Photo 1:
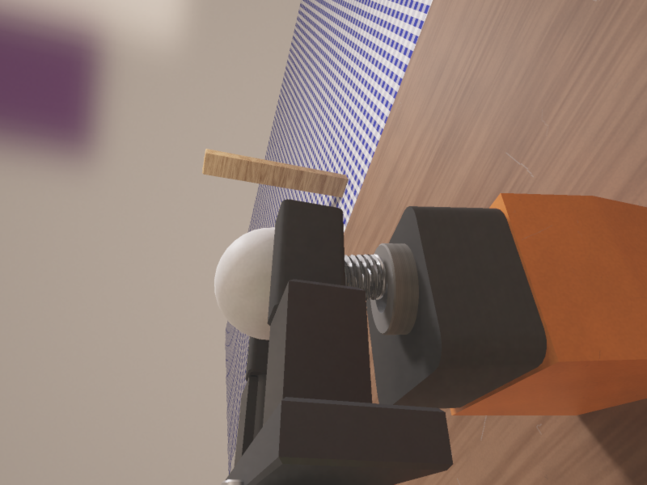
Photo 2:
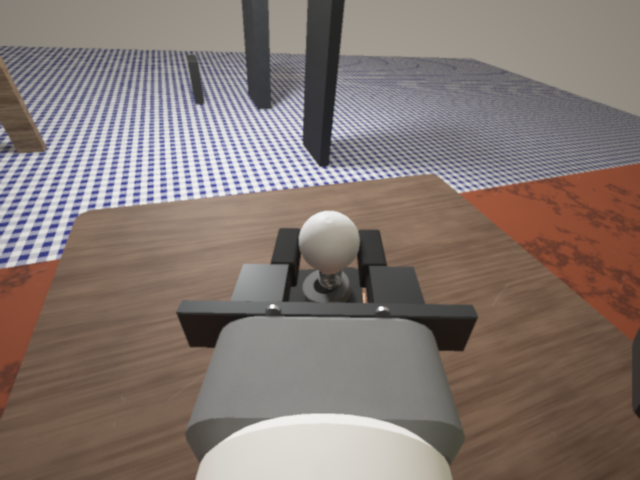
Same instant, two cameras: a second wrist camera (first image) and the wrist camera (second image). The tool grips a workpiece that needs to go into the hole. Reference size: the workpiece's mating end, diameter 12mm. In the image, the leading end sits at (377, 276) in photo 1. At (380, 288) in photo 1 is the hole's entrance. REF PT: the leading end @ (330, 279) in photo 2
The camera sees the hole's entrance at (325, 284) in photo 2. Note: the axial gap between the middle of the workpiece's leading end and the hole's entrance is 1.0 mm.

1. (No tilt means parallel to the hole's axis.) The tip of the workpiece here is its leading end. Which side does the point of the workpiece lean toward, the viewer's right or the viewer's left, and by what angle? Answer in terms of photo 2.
The viewer's left, 5°
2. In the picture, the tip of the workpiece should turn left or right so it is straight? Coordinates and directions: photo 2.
right
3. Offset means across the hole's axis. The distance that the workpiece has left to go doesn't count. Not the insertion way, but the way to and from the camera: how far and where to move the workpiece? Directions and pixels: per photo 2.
1.8 mm closer to the camera
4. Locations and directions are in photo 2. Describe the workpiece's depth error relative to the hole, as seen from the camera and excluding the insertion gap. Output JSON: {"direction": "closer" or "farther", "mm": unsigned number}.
{"direction": "farther", "mm": 1.8}
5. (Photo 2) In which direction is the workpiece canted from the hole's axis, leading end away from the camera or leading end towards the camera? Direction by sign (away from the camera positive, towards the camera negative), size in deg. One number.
8
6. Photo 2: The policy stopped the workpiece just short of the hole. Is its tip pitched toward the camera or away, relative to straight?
Its tip is pitched away from the camera.
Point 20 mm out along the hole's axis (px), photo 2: (319, 254)
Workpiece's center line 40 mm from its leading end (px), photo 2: (328, 220)
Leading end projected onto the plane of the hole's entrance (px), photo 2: (330, 280)
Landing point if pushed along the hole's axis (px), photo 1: (381, 276)
